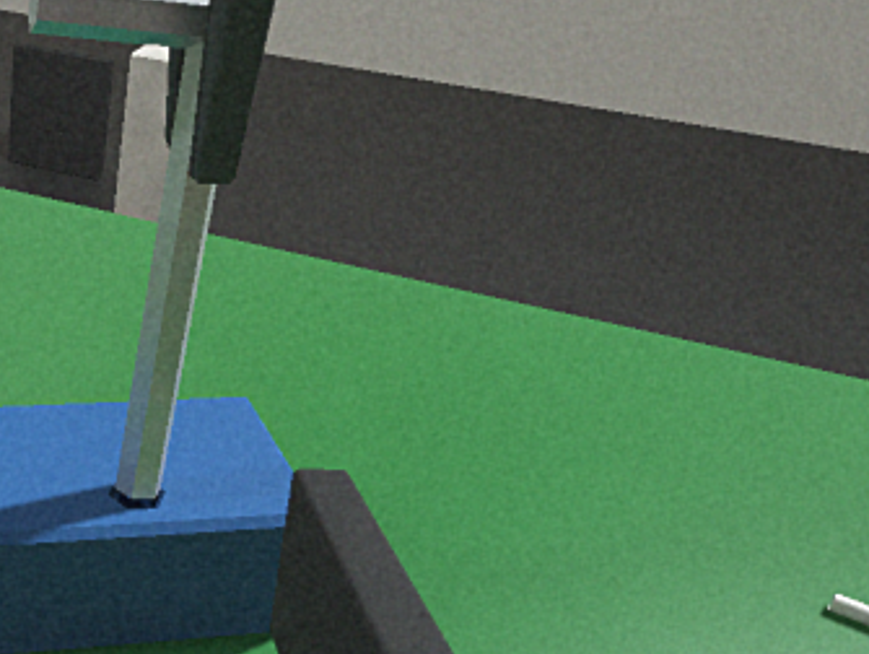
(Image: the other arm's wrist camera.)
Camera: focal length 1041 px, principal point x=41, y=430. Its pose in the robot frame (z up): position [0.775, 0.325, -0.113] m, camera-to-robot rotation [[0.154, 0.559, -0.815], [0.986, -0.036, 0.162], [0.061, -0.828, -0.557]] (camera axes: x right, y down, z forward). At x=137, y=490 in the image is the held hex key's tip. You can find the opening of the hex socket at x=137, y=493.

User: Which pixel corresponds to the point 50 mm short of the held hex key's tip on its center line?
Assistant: x=181, y=232
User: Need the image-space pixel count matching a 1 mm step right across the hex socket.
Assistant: 5.3
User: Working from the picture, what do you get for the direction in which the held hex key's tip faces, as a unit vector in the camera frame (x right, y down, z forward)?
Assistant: [-0.11, 0.90, 0.43]
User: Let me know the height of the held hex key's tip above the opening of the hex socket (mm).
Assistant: 0.7 mm
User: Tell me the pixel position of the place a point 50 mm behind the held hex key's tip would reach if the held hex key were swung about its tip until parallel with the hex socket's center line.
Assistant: x=172, y=245
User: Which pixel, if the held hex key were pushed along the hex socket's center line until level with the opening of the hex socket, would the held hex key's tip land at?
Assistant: x=136, y=493
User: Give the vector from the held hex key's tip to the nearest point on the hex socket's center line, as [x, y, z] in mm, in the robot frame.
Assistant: [0.0, 0.0, 0.0]
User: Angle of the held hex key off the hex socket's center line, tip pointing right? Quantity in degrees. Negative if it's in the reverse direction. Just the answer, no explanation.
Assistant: -2
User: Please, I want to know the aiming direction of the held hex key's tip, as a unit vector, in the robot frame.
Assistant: [0.13, -0.07, -0.99]
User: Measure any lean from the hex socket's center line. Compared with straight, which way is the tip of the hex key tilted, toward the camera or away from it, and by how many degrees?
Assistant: Toward the camera, 9°
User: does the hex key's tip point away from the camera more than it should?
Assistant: no
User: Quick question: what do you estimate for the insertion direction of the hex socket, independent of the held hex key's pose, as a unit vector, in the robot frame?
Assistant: [0.00, 0.00, -1.00]
